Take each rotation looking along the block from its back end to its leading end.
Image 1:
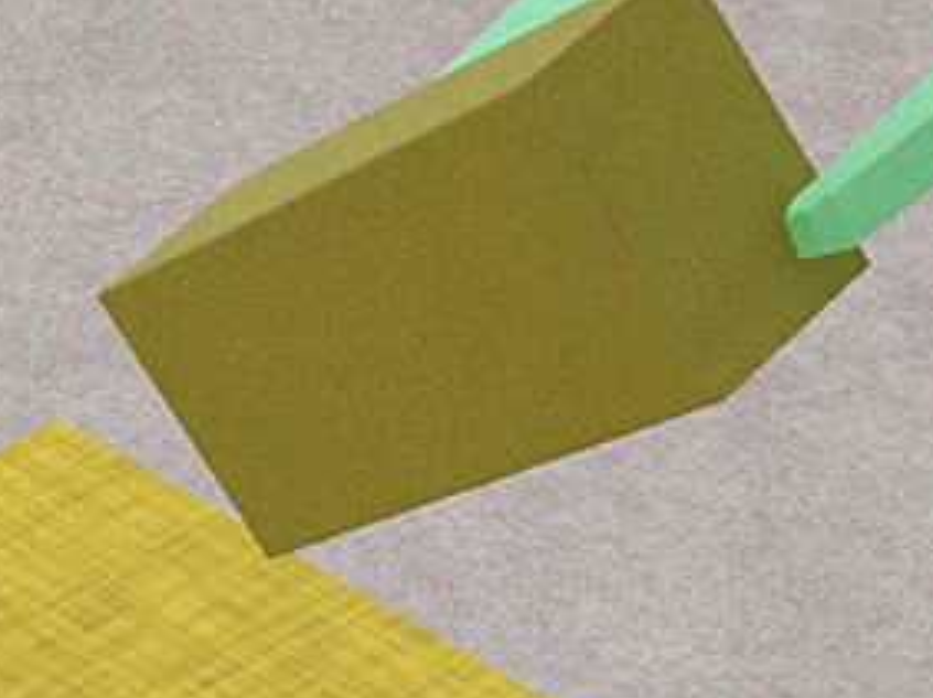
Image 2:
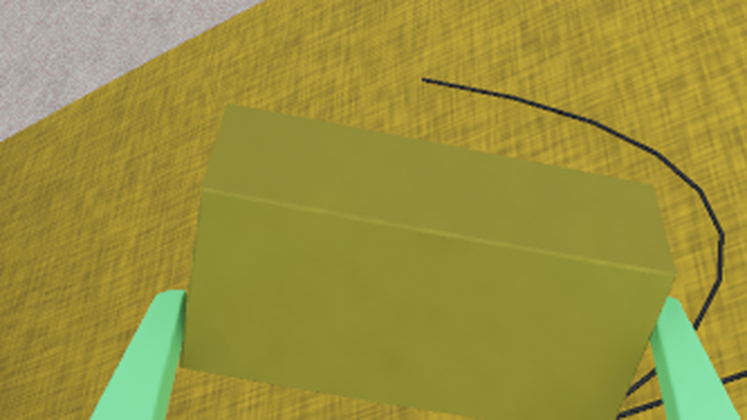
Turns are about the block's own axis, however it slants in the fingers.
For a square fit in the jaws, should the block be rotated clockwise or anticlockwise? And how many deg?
Anticlockwise, 12 degrees

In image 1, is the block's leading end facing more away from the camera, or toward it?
Toward

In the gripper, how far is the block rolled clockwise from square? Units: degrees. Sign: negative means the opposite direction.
12
